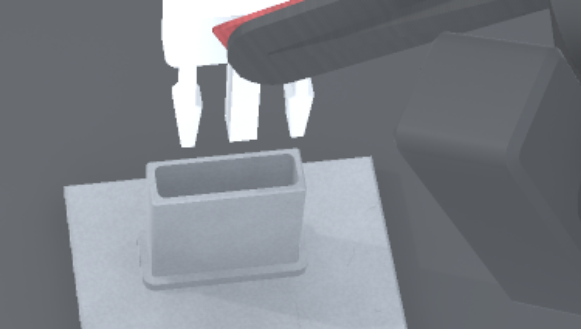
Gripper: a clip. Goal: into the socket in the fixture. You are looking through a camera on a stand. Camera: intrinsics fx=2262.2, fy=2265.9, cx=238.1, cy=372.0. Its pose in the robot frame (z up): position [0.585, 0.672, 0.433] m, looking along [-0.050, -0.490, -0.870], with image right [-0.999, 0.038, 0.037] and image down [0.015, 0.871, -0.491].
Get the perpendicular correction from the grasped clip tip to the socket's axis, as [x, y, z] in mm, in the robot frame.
[2.7, 4.0, 0.0]
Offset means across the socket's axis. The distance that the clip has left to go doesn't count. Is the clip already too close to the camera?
No
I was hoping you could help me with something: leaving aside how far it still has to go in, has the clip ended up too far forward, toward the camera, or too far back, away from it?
back
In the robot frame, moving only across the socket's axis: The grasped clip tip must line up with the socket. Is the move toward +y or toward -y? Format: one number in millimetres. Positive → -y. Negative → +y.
-4.0
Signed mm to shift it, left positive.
2.4 mm
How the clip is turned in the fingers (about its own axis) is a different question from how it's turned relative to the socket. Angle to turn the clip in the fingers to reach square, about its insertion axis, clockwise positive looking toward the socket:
+6°
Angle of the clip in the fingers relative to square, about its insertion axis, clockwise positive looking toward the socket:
-6°
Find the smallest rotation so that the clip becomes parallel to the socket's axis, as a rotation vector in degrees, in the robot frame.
[-1, 0, 0]
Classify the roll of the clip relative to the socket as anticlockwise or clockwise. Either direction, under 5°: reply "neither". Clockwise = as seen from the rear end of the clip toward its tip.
neither
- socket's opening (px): (226, 175)
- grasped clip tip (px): (240, 129)
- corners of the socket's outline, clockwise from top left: (153, 166), (293, 152), (299, 184), (158, 198)
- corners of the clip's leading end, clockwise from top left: (177, 121), (299, 110), (304, 136), (181, 147)
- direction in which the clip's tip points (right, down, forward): [-0.03, 0.51, 0.86]
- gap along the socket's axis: 11.2 mm
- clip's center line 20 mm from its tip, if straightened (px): (244, 70)
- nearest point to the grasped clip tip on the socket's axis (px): (228, 145)
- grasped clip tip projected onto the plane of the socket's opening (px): (238, 159)
